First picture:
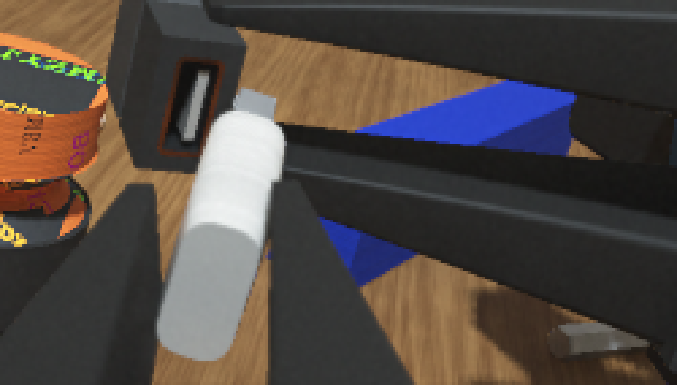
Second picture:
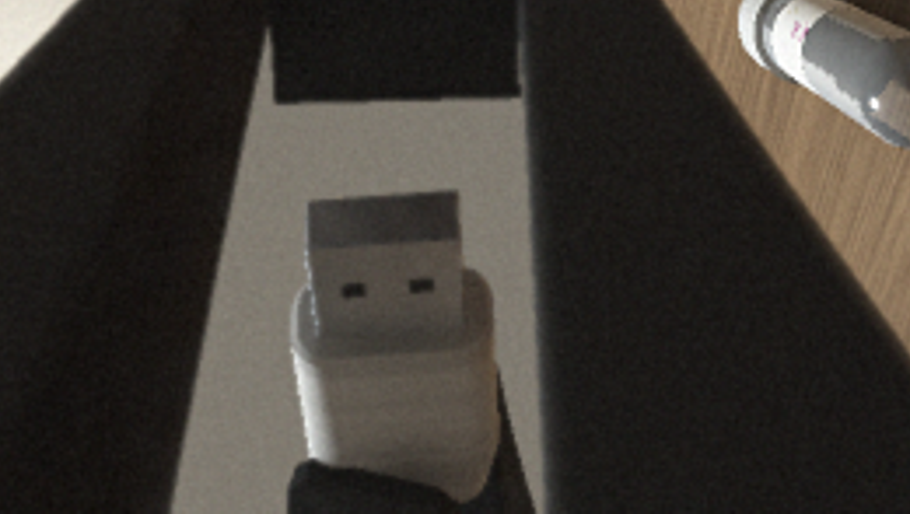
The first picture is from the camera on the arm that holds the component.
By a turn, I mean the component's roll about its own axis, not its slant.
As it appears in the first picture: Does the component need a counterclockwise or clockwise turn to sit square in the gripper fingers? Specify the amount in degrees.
Counterclockwise, 18°

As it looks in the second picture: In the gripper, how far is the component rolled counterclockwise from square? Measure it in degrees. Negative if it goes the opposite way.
+18

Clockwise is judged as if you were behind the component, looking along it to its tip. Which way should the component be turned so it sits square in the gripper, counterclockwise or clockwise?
Counterclockwise

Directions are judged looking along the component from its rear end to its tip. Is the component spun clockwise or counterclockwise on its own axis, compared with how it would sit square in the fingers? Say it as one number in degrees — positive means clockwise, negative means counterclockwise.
+18
